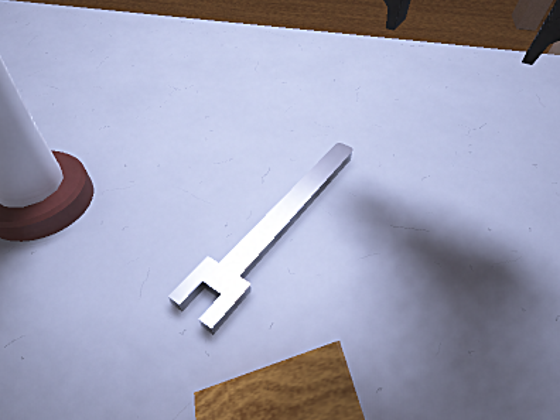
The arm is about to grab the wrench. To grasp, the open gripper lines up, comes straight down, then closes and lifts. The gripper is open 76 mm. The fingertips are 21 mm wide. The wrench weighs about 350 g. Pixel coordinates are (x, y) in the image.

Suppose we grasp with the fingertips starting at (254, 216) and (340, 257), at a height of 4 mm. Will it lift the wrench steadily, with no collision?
Yes.
